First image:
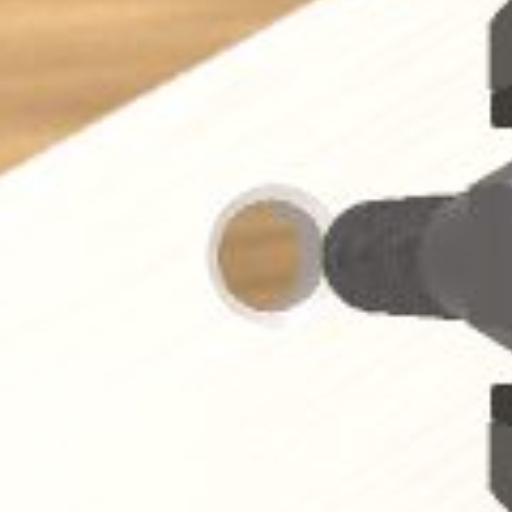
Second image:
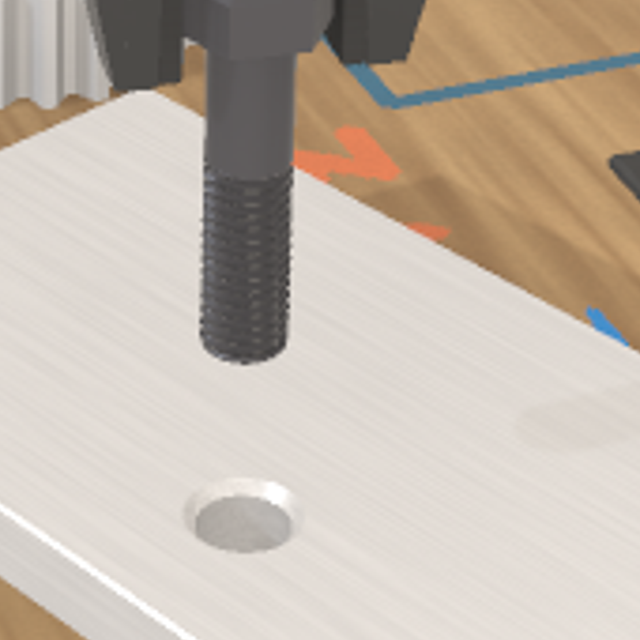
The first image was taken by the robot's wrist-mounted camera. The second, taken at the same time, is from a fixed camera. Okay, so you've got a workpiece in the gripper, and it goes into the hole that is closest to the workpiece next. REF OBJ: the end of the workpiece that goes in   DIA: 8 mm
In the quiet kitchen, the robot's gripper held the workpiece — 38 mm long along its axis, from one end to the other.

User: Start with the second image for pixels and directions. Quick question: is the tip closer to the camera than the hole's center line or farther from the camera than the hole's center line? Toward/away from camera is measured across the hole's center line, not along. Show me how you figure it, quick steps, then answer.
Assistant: The second image: tip at (243, 341), hole at (243, 514)
The first image: tip at (373, 256), hole at (276, 256)
Let g be the gap along the axis, d the offset away from the second image's camera, and s the offset to the right in the second image
s ≈ -0.4 mm
In the second image it looks 15.1 mm out along the axis: 0.8 g + 0.6 d = 15.1
In the first image it looks 6.7 mm out along the axis: 0.29 g + 0.92 d - 0.26 s = 6.7
Solving: g = 17.7 mm, d = 1.6 mm
Answer: farther
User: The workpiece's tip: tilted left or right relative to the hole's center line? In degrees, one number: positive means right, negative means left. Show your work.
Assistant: Tip at (243, 341)
30 mm back along its center line: (251, 44)
If it were straight, that would be at (251, 44)
The difference has a component of 0.0 px right
At about 11.79 px/mm, that's 0.0 / 11.79 = 0.0 mm
Its back end leans asin(0.0 / 30) = 0° that way
Answer: 0
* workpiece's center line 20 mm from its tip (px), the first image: (487, 256)
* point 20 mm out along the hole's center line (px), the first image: (361, 256)
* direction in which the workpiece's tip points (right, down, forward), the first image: [-0.24, 0.00, 0.97]
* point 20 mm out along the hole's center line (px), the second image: (248, 329)
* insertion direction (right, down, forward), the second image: [-0.01, 0.90, 0.43]
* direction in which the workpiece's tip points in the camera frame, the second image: [-0.01, 0.90, 0.43]
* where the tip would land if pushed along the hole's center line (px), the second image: (239, 503)
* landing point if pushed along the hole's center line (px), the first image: (296, 256)
